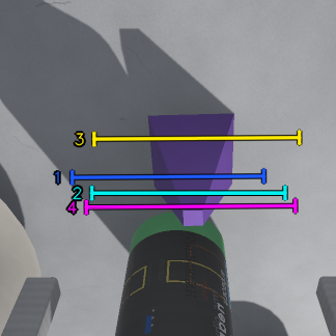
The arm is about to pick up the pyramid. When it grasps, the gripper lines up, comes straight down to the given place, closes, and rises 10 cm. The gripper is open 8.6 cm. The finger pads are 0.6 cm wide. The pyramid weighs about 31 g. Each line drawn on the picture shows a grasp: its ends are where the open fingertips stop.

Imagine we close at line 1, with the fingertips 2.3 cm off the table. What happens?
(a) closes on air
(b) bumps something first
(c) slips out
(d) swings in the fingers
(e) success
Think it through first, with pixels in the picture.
Open fingertips: (72, 177) and (263, 176)
Way in: clear.
The fingers overlap it by 2.8 cm from their tips.
Width at the pads: 2.5 cm
Once gripped, the pads press on it about 20° from head-on.
Weight: about 31 g
Center of mass: (192, 168), 0.1 cm horizontally from the middle of where it's gripped
The pads can hold that.
Answer: e
